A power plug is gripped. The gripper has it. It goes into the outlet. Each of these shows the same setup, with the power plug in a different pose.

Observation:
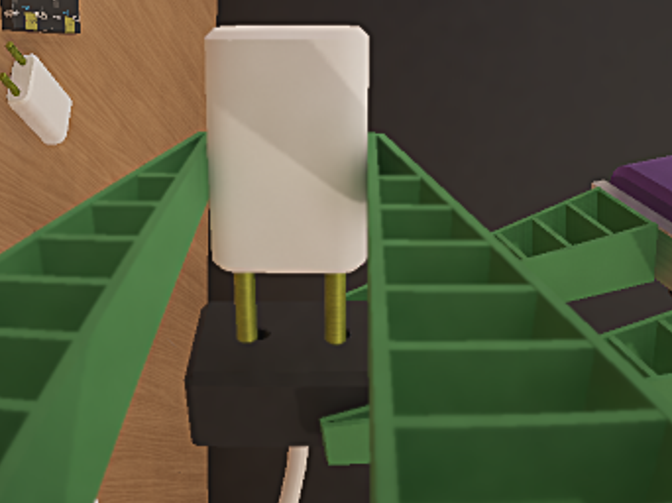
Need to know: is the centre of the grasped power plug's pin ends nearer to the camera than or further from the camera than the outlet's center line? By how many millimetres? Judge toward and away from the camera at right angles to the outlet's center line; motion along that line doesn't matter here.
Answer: 14.6 mm nearer

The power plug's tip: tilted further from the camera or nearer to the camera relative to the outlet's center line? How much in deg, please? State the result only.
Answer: 6° nearer

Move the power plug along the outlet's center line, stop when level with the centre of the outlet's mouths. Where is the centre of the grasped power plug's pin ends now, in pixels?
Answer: (292, 368)

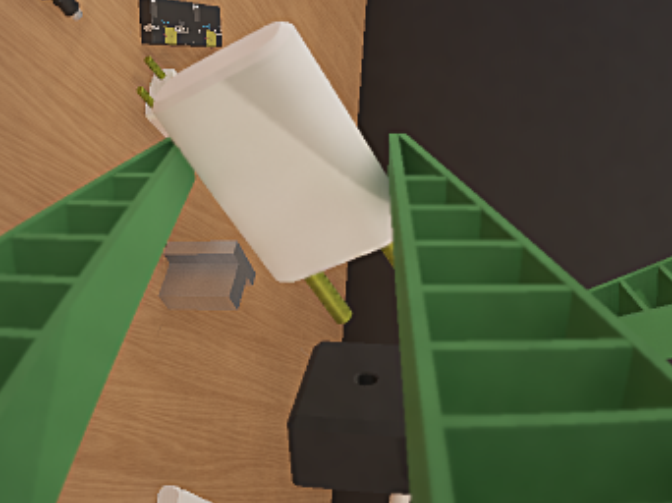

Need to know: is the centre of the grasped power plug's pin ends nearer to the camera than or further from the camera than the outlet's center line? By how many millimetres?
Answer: 0.8 mm further

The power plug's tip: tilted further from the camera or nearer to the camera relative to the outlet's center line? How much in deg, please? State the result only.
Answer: 10° further

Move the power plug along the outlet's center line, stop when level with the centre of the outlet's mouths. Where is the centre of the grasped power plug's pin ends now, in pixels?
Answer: (382, 378)
